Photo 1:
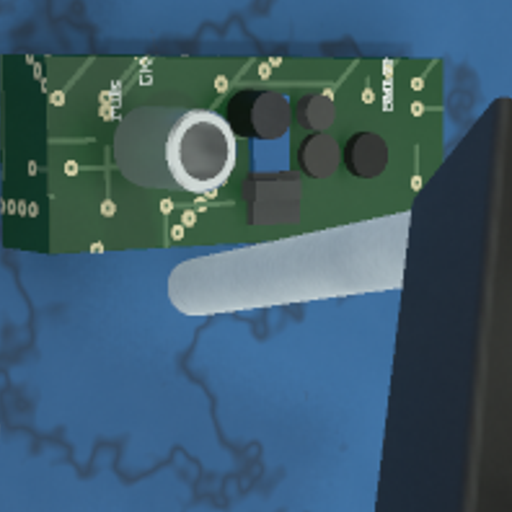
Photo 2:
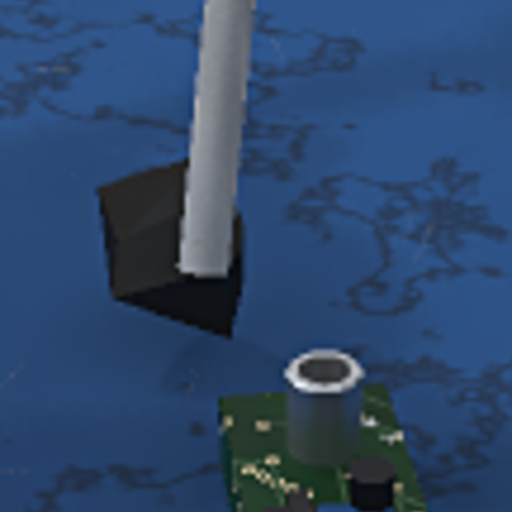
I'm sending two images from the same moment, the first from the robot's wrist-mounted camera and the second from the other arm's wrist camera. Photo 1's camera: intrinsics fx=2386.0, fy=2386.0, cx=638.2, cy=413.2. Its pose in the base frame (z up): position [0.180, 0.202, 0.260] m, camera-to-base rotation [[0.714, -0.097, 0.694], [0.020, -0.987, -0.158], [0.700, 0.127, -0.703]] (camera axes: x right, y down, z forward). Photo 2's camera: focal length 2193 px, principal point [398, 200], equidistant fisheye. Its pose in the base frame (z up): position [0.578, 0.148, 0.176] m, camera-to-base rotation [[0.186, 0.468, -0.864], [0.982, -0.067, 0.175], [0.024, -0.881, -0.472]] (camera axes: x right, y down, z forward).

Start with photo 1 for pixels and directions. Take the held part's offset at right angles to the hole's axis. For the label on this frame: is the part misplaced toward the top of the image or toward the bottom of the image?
Bottom
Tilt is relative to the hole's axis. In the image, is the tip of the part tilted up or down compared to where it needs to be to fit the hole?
down
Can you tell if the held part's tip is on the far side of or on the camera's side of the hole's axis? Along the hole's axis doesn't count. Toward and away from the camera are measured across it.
camera's side
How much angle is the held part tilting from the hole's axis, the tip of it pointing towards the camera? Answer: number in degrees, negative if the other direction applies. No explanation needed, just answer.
-20
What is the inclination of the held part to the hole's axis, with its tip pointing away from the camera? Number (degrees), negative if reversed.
20
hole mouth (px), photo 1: [203, 151]
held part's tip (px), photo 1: [195, 287]
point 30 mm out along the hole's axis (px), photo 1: [361, 164]
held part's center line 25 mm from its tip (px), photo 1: [258, 276]
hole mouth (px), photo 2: [324, 369]
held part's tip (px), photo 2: [203, 270]
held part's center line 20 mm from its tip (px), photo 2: [218, 116]
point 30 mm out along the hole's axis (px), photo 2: [326, 161]
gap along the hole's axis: 10.9 mm
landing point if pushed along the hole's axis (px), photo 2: [204, 342]
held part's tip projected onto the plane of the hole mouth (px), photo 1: [141, 279]
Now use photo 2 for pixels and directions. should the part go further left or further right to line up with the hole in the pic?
further right
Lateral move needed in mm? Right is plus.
15.6 mm
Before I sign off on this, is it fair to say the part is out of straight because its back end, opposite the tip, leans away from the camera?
Yes
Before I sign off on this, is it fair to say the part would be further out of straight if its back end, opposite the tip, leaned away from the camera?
Yes
